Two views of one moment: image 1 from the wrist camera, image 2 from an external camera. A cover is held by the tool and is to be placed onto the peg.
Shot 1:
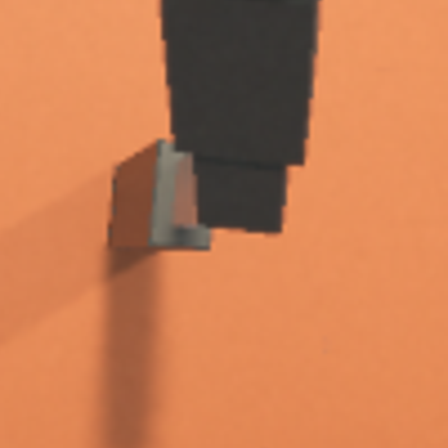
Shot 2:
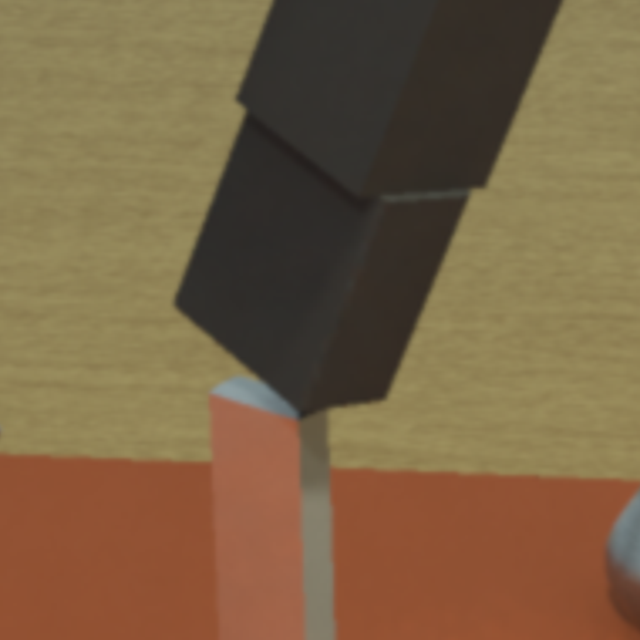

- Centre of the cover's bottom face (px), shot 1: x=247, y=165
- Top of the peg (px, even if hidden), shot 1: x=242, y=178
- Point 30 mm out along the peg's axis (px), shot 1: x=281, y=167
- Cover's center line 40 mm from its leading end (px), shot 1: x=247, y=27
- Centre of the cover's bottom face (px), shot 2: x=278, y=353
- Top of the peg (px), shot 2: x=267, y=390
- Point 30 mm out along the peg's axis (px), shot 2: x=256, y=70
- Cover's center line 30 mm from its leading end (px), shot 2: x=394, y=59
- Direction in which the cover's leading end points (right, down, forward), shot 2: [-0.37, 0.86, 0.34]
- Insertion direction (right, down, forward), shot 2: [0.00, 0.95, 0.32]
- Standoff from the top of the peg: 4 mm
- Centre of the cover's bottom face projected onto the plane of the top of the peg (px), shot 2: x=279, y=394
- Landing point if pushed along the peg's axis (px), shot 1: x=243, y=167
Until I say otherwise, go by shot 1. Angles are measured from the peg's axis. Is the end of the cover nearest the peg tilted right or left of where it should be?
right
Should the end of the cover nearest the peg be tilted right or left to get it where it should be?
left
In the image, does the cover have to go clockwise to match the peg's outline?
No.
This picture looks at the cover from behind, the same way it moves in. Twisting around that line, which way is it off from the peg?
Clockwise.
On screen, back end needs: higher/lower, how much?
Lower, 19.8°
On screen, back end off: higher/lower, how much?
Higher, 19.8°
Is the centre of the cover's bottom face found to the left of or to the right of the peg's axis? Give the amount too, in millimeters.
0 mm
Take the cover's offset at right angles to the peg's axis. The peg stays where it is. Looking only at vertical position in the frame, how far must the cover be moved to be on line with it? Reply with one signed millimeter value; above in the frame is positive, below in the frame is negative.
-1 mm
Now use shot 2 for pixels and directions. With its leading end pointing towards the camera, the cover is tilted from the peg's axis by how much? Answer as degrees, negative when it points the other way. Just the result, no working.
-5.8
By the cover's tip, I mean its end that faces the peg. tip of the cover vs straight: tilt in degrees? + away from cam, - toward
+5.8°
